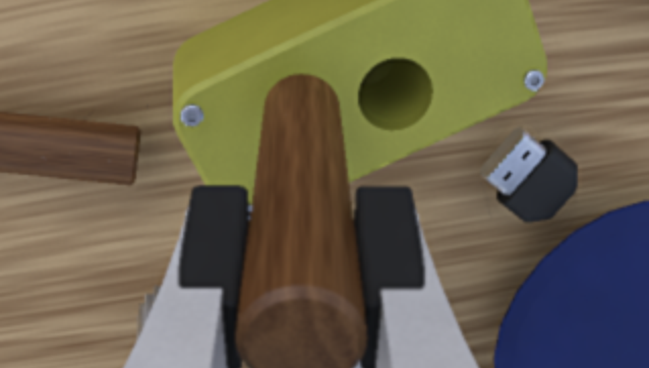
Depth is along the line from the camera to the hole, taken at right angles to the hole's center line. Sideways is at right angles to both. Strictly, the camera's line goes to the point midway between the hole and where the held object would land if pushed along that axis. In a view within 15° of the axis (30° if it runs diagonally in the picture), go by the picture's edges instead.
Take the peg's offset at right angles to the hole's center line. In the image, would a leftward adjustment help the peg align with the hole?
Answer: No

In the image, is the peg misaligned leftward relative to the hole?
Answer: Yes

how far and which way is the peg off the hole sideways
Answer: 19.9 mm left

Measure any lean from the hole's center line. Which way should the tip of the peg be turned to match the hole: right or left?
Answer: Left
